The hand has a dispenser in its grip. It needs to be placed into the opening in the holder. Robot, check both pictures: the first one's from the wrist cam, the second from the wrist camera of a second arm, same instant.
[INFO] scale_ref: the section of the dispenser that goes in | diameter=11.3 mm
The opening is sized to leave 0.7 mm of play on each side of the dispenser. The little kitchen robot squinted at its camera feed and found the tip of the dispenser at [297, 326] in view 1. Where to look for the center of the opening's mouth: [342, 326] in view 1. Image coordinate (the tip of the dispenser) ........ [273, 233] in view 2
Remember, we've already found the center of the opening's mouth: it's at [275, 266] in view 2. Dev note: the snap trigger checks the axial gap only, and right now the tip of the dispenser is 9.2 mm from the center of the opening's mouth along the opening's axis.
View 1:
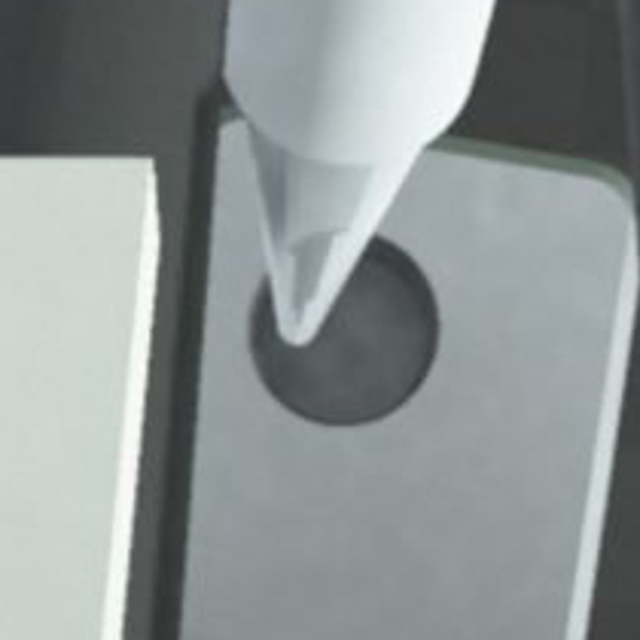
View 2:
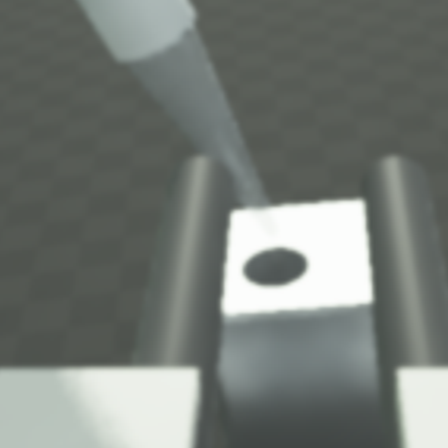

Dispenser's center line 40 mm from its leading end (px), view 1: [349, 39]
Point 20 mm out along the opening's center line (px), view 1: [341, 318]
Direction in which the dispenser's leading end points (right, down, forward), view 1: [-0.10, 0.54, 0.84]
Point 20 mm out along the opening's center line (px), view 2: [262, 171]
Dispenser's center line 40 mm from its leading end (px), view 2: [151, 30]
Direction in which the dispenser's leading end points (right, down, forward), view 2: [0.43, 0.74, 0.53]
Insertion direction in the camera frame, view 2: [0.09, 0.80, 0.59]
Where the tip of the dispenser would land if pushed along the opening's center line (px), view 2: [279, 276]
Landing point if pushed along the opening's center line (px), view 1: [299, 330]
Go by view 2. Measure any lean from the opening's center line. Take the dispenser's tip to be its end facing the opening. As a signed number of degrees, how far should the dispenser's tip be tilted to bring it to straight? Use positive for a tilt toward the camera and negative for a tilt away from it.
-3°
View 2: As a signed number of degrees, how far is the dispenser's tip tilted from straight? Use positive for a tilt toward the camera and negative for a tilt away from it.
+3°
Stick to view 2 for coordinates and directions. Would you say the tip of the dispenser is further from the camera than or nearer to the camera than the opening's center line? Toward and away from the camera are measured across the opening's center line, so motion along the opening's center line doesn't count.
Nearer
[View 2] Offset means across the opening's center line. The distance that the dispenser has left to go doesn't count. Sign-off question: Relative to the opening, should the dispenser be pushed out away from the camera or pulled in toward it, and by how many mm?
Out away from the camera, 2.8 mm
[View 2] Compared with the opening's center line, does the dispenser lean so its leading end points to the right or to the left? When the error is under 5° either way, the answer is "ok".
Right
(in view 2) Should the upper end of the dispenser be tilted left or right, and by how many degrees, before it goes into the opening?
Right, 20 degrees
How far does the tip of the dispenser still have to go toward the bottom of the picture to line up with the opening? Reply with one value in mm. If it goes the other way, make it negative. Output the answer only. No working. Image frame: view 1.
-0.2
